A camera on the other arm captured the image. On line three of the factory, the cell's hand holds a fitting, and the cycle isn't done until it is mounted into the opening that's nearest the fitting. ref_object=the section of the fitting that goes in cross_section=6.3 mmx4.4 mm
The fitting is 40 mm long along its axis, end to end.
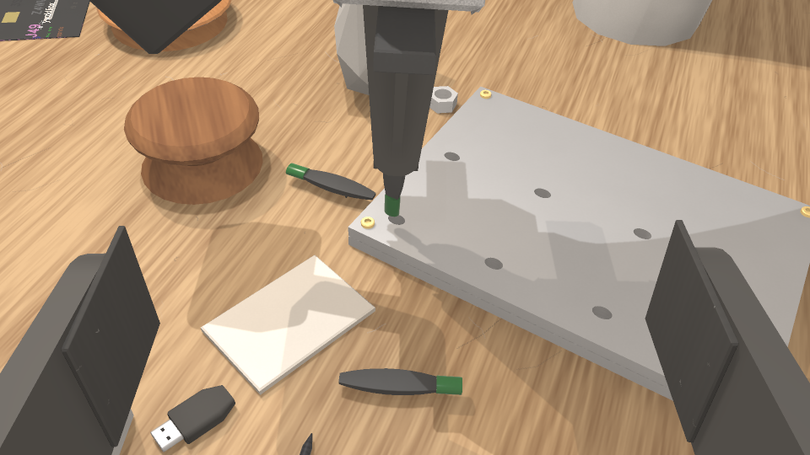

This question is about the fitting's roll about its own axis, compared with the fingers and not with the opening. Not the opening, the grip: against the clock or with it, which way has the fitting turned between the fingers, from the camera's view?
with

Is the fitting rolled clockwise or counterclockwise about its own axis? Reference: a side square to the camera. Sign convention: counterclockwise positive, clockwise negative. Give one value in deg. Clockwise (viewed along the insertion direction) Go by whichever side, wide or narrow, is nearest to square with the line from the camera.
-29

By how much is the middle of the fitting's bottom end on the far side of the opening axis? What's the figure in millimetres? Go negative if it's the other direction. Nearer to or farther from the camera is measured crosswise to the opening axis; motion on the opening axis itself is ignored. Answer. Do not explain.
-3.3

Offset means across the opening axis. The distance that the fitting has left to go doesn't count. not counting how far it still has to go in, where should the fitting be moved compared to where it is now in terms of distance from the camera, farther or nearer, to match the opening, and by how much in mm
farther, 3.3 mm

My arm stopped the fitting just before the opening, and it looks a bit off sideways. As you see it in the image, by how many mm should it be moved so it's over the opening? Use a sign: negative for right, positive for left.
-2.0 mm

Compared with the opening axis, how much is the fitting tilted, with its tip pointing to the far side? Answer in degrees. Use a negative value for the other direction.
-2
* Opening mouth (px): (396, 219)
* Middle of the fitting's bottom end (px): (391, 212)
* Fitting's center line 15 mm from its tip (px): (393, 182)
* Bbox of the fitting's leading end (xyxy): [384, 208, 399, 216]
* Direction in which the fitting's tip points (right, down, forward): [-0.06, 0.72, 0.69]
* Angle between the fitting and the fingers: 0°

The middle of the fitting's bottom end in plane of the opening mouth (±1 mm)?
No
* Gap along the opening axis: 7.0 mm
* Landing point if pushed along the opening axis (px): (391, 225)
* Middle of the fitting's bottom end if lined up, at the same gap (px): (397, 206)
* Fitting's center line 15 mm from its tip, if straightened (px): (392, 183)
